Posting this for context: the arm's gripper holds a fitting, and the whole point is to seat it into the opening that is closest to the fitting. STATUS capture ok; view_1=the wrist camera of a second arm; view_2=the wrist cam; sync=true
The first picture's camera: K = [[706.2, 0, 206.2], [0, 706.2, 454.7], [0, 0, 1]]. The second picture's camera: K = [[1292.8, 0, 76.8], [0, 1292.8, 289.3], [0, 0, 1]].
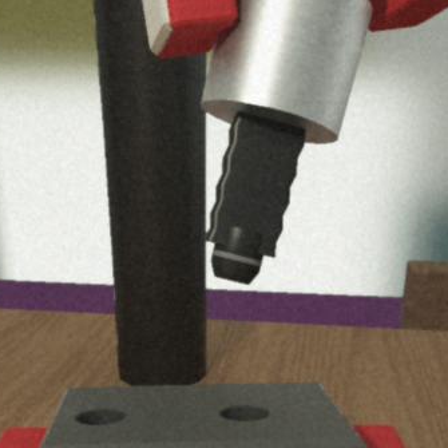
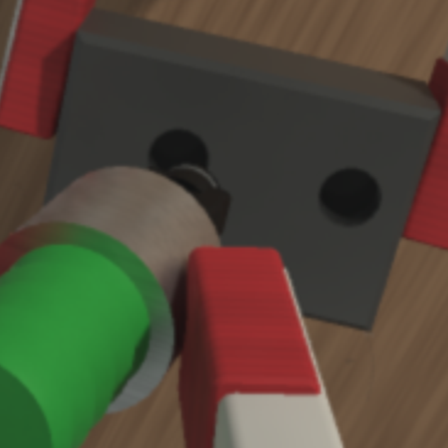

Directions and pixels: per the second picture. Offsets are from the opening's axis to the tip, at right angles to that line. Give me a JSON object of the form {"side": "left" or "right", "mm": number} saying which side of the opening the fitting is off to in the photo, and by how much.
{"side": "right", "mm": 3.1}
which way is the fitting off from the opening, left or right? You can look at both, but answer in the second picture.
right
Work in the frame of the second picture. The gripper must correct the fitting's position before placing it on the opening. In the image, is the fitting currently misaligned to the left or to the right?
To the right
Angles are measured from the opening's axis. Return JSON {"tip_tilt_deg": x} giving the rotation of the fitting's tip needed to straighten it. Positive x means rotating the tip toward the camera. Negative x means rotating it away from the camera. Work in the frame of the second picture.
{"tip_tilt_deg": -4}
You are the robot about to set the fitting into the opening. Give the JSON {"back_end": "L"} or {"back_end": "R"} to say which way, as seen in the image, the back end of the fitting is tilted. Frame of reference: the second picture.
{"back_end": "L"}
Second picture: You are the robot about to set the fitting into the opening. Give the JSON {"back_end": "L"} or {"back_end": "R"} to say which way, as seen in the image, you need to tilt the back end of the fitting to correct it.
{"back_end": "R"}
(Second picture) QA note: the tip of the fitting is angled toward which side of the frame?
Right
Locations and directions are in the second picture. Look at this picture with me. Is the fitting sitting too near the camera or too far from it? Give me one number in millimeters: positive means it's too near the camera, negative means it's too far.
+3.7 mm
